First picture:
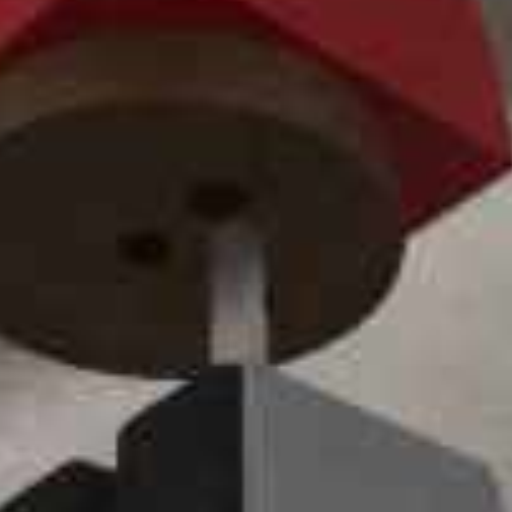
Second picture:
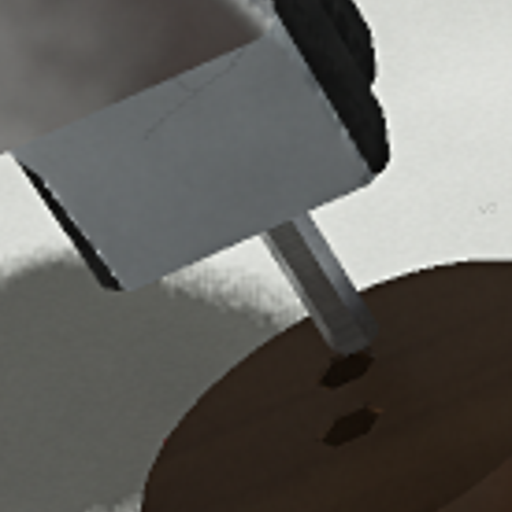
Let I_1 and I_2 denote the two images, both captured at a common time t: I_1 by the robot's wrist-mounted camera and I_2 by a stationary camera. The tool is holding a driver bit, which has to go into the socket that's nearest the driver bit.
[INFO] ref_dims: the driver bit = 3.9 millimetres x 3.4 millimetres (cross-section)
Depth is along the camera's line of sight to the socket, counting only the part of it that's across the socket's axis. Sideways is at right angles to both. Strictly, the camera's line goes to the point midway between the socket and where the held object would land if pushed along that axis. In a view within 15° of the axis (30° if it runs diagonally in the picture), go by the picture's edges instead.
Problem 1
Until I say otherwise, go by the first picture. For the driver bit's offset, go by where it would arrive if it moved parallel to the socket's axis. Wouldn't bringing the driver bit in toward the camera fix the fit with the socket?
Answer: Yes
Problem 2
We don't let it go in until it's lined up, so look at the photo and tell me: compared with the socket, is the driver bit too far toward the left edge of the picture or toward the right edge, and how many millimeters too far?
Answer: Toward the right edge, 1 mm
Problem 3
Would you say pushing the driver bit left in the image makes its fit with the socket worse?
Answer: No
